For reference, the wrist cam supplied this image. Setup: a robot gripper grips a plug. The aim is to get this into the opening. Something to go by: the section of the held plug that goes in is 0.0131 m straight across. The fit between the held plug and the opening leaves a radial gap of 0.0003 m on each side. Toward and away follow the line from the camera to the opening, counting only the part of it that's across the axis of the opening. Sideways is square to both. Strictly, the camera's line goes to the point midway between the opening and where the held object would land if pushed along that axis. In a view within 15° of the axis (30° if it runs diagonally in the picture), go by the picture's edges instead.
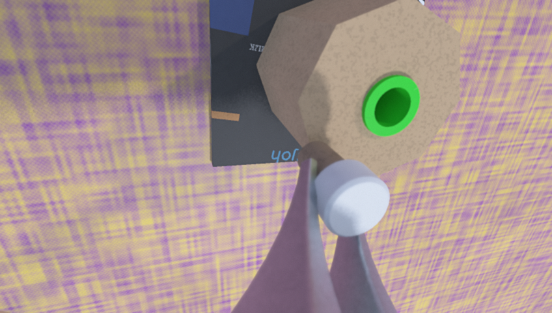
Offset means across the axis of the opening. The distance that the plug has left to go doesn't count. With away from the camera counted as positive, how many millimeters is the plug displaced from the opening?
-12 mm
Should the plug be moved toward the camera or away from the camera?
away from the camera
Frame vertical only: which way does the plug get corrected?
Toward the top
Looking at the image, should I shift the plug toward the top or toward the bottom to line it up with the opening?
Shift it toward the top of the image.
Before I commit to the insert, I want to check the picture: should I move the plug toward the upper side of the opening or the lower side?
Move it toward the upper side in the picture.
